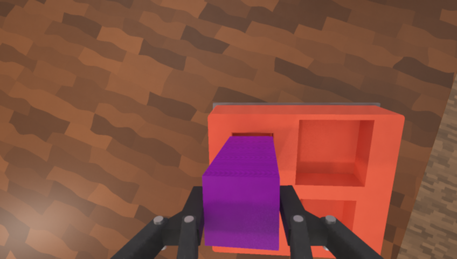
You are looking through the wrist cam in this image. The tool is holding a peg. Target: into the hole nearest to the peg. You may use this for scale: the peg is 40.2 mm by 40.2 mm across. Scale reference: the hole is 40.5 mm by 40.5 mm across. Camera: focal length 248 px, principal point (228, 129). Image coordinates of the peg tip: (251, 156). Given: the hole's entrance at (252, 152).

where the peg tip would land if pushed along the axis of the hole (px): (251, 152)
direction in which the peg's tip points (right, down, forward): [0.14, -0.16, 0.98]
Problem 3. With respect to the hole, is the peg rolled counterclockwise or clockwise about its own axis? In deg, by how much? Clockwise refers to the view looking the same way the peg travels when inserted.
1° counterclockwise
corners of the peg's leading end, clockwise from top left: (230, 136), (272, 136), (272, 177), (230, 176)
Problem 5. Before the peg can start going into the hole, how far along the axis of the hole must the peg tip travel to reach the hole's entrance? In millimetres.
Hard to tell at this size: roughly 9 to 35 mm. A closer look would help.
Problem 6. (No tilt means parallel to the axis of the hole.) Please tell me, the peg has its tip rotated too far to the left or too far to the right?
Too far to the right.
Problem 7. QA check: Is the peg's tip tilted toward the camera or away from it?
The tip is tilted 6° away from the camera.
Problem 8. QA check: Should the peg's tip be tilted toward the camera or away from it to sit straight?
The tip should be tilted 6° toward the camera.
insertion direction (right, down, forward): [0.08, -0.26, 0.96]
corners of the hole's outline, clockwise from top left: (232, 133), (273, 133), (271, 171), (232, 170)
